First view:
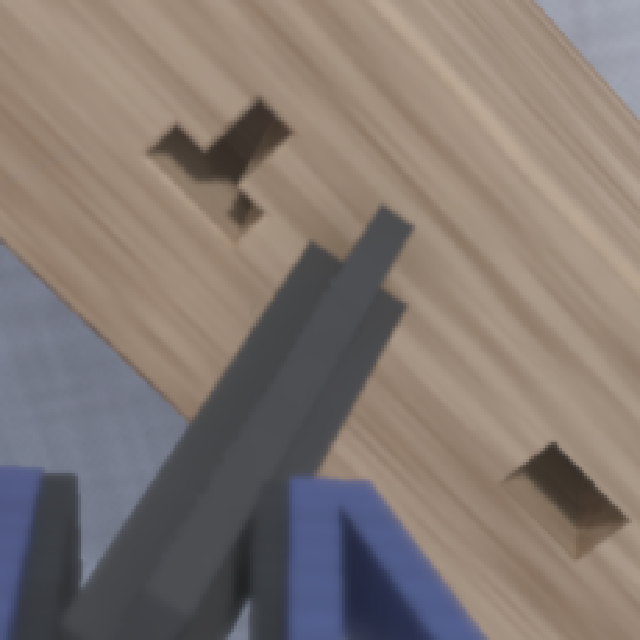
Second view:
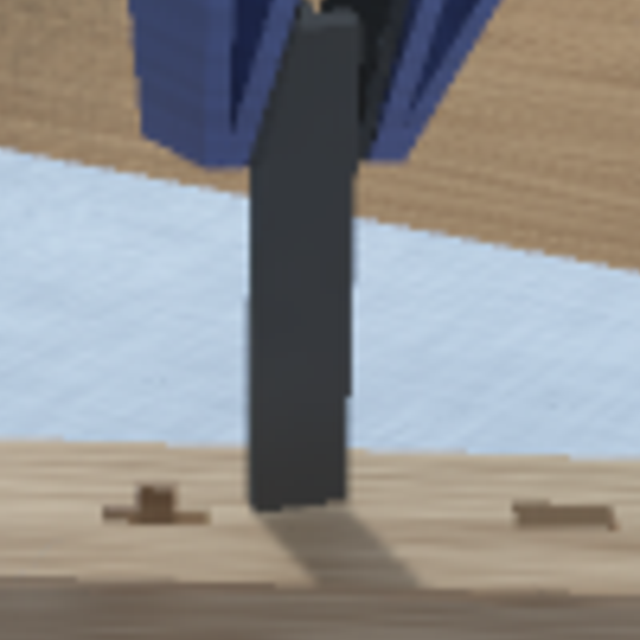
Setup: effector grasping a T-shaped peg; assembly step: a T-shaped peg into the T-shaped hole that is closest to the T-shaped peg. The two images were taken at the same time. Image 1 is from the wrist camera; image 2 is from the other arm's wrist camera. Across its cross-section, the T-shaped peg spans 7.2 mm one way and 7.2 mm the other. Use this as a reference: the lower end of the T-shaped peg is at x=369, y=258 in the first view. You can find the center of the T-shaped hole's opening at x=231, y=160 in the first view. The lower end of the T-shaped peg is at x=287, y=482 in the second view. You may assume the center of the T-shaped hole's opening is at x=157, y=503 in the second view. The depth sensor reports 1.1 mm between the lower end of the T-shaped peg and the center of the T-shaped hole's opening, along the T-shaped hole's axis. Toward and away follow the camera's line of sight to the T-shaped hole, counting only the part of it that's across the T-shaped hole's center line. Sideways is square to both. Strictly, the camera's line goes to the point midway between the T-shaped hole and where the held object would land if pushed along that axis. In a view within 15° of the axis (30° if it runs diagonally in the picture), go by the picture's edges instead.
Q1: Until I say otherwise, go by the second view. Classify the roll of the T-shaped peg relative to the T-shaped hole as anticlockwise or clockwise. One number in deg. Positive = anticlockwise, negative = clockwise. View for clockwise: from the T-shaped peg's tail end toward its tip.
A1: 15
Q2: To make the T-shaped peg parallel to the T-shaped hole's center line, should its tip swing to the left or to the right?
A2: Left
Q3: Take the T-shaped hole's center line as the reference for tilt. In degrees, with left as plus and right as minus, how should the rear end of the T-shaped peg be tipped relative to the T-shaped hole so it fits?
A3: -2°
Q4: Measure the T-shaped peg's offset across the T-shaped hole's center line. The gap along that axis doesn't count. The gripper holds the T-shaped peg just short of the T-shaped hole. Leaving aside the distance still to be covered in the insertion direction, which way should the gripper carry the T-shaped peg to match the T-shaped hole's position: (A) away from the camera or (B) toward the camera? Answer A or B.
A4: B
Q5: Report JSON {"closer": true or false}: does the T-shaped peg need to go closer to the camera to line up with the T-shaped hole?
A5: {"closer": true}
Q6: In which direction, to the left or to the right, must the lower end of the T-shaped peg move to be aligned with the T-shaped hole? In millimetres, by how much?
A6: 9.8 mm left
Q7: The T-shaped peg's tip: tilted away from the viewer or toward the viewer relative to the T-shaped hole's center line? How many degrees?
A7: 11 degrees away
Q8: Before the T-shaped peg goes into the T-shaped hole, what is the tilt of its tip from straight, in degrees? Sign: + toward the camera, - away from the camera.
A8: -11°
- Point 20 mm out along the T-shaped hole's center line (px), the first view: x=163, y=285
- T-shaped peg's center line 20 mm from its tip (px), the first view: x=266, y=430
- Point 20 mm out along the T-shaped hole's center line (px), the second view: x=164, y=249
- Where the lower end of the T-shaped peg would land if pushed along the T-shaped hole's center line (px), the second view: x=287, y=495
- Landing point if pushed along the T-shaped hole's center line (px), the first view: x=371, y=251
